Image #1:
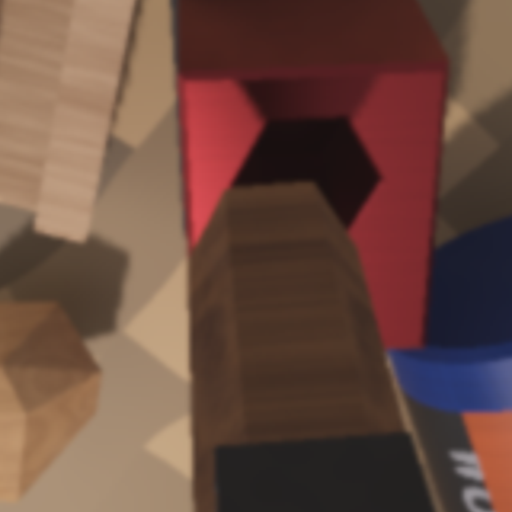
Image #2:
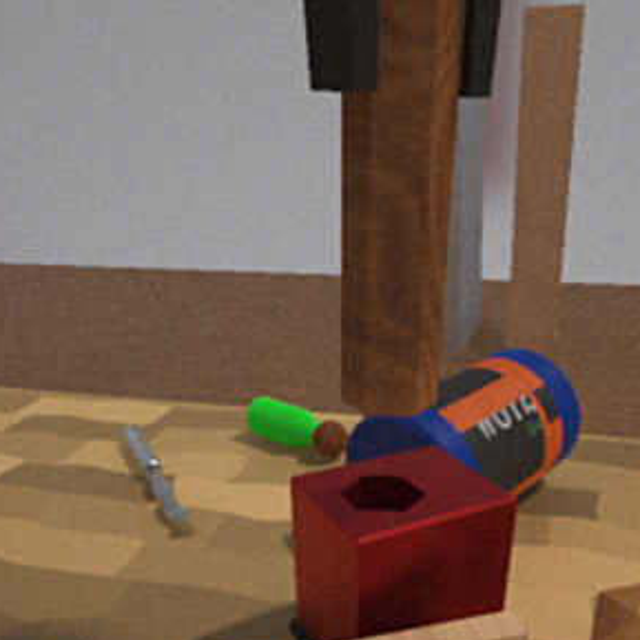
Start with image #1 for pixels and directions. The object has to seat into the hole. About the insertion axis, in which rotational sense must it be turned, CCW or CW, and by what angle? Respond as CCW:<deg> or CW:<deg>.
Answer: CW:2
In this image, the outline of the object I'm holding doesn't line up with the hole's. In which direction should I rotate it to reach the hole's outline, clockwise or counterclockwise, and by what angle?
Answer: Clockwise, 2°.
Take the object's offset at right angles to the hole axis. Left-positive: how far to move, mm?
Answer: -7 mm
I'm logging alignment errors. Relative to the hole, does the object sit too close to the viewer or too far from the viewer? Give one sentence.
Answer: It sits too close to the viewer.
